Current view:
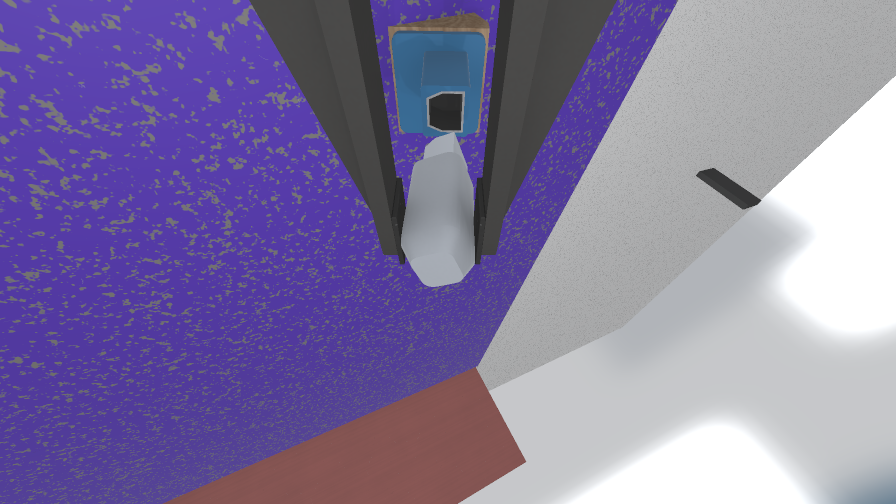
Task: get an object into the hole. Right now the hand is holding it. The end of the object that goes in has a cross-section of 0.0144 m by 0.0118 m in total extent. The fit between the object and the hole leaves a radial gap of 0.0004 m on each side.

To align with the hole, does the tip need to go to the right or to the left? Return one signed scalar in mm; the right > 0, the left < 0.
0
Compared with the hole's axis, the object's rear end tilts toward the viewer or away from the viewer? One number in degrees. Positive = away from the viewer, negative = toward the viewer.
-4
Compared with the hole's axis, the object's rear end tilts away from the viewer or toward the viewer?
Toward
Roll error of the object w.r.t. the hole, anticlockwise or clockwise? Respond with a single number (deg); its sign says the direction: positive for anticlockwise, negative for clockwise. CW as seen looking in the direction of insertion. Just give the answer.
21
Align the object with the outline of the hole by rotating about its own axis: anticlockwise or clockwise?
Clockwise
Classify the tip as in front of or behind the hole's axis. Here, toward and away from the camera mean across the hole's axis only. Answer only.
Behind
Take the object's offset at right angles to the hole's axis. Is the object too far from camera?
Yes
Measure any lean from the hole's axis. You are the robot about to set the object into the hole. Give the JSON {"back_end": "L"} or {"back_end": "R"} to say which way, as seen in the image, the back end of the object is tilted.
{"back_end": "L"}
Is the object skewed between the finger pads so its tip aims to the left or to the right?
Right
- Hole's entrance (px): (445, 112)
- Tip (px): (445, 153)
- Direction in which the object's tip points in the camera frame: [0.04, -0.75, 0.66]
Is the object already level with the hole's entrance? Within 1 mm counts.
No
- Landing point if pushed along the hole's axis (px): (445, 123)
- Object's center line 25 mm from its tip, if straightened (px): (445, 202)
